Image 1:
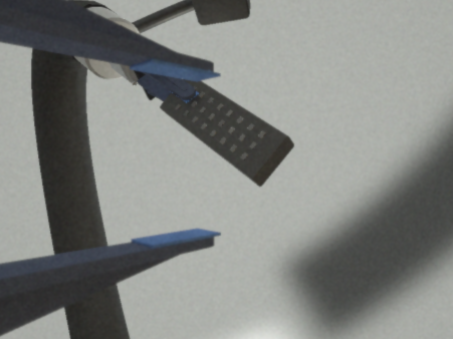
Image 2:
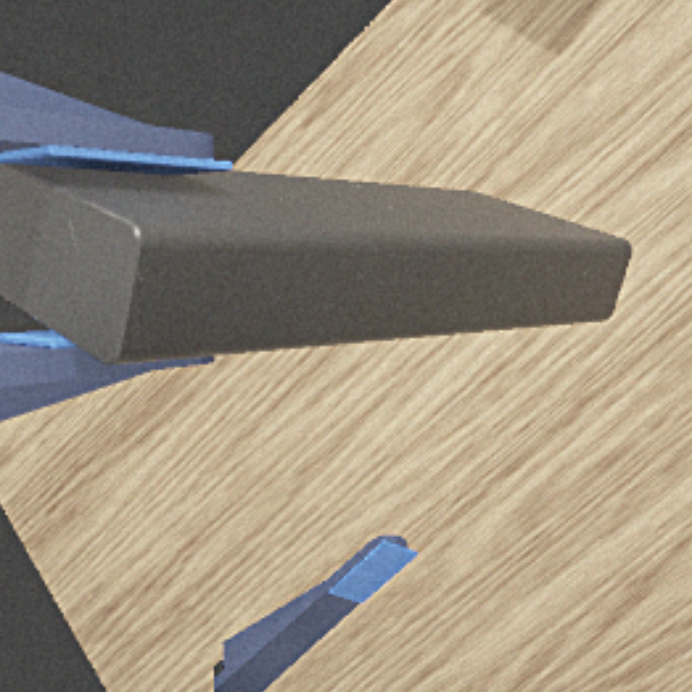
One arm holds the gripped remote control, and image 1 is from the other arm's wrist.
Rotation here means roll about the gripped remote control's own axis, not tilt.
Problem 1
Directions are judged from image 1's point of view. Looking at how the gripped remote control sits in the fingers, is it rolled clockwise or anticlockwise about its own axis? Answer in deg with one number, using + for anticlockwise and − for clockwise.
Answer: 18
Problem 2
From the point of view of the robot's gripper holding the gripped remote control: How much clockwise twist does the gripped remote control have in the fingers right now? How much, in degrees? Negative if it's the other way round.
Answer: 18
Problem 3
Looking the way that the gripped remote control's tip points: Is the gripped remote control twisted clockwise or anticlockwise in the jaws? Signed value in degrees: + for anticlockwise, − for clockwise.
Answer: -18
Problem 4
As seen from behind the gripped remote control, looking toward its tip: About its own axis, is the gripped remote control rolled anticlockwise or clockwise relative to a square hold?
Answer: Clockwise
